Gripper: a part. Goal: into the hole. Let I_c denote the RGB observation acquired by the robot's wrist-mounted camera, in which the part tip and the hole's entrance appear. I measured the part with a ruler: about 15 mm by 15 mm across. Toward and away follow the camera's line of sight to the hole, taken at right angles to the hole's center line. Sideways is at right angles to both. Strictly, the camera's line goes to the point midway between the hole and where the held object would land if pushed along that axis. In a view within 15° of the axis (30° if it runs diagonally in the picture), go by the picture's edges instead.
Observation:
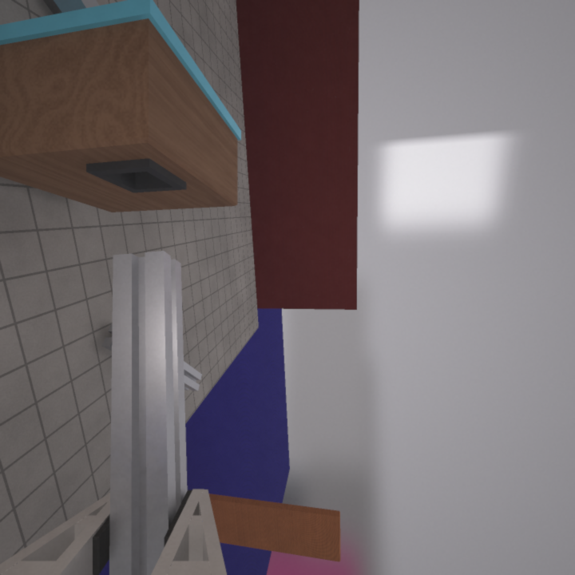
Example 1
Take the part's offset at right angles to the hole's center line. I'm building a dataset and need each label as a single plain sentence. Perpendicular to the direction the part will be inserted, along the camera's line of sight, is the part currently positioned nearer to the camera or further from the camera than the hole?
It is positioned nearer to the camera.
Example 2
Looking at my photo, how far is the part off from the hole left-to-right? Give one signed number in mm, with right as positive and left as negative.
+3 mm
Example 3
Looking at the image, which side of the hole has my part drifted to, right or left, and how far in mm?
Right, 3 mm
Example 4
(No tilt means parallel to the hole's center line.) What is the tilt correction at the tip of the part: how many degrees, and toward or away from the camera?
11° toward the camera
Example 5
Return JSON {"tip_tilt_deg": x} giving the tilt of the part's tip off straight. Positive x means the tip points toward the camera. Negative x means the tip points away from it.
{"tip_tilt_deg": -11}
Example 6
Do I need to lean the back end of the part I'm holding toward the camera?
No.
